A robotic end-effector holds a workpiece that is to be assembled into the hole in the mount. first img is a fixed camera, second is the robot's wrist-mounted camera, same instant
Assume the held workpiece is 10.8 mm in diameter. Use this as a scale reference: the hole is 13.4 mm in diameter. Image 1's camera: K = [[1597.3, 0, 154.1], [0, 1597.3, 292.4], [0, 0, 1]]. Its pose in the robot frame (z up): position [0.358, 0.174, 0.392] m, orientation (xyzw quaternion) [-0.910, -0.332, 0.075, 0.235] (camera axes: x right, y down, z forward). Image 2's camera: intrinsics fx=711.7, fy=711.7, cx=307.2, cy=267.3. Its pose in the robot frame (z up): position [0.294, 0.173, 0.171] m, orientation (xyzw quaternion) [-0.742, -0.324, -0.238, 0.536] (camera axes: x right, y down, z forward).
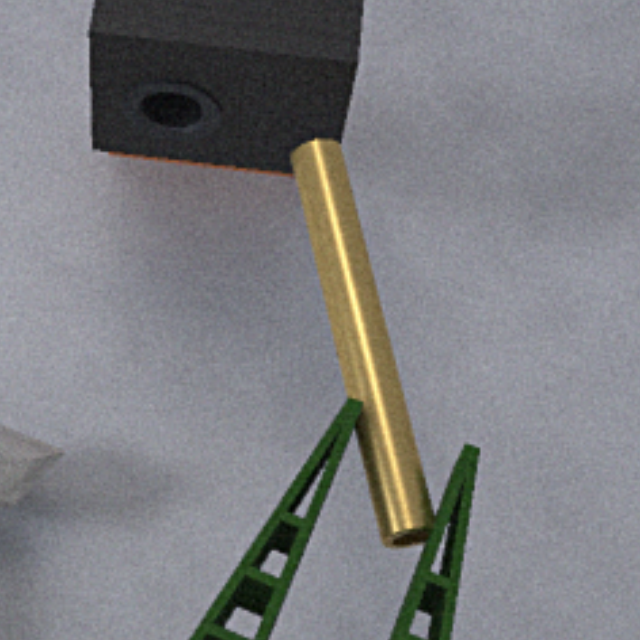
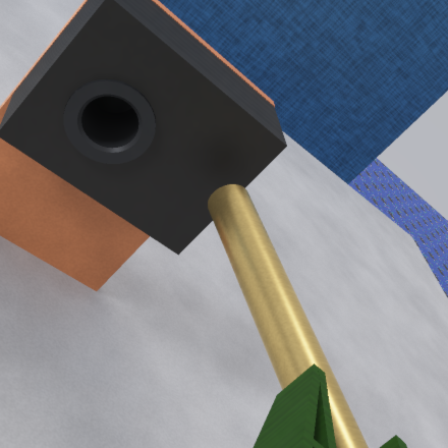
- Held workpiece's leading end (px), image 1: (316,153)
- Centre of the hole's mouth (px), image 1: (171,113)
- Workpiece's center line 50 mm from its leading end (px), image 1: (368,367)
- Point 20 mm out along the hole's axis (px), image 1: (160,190)
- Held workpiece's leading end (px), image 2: (228,201)
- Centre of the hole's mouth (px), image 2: (110,124)
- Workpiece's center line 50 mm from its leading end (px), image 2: (297,357)
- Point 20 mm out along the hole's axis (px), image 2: (105,162)
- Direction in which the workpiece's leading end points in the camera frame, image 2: [-0.35, -0.70, 0.62]
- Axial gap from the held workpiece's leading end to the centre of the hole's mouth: 10.1 mm
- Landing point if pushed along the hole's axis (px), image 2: (225,181)
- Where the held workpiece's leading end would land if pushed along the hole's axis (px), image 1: (320,114)
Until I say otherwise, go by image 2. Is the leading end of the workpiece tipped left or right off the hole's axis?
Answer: Left
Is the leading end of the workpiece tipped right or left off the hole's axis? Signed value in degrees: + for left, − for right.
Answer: +12
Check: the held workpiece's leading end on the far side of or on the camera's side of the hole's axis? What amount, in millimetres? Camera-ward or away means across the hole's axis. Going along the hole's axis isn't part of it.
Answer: Far side, 16.1 mm
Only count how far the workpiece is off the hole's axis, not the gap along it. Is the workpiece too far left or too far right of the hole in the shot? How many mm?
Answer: Right, 27.8 mm
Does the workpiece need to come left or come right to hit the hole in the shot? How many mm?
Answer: Left, 27.8 mm
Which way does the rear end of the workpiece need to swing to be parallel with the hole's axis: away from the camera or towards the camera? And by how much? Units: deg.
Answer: Towards, 11°
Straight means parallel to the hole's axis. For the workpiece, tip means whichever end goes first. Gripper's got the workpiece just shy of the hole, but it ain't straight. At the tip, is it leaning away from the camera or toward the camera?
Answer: Toward
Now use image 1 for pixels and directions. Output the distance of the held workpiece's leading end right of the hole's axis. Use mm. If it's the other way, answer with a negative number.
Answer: +31.6
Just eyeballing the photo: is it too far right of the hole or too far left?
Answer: It's too far right.
